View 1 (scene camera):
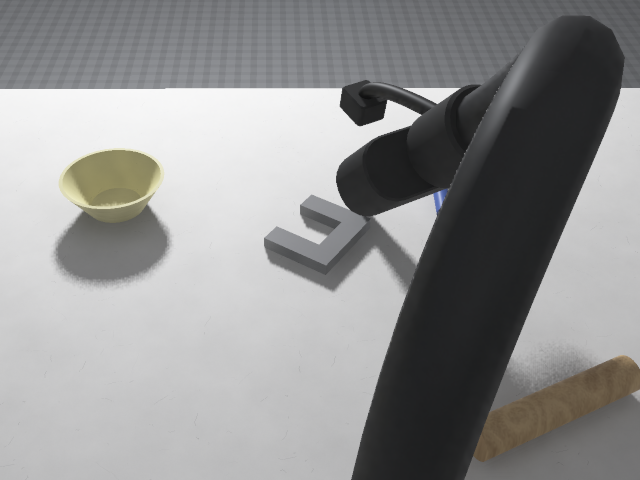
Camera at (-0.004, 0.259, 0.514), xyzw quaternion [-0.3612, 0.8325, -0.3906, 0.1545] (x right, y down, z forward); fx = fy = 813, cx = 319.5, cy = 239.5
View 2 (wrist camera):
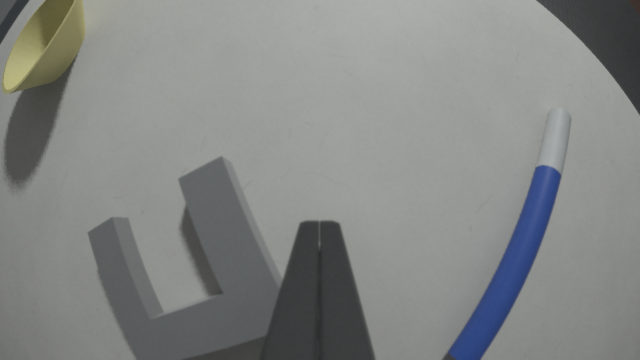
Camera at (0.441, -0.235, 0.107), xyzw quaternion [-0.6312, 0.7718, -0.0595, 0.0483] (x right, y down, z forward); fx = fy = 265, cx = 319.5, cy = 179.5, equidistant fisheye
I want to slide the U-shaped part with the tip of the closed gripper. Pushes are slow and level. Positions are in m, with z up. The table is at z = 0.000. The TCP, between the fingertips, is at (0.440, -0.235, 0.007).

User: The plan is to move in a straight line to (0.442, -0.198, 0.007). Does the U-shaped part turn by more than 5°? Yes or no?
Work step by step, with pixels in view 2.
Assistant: The push goes from (319, 224) to (226, 234).
In view 2, it goes mostly left.
The center of mass is at (181, 286).
The push's line passes above the center of mass.
Pushing left, above the center of mass, turns it counterclockwise.
Answer: Yes
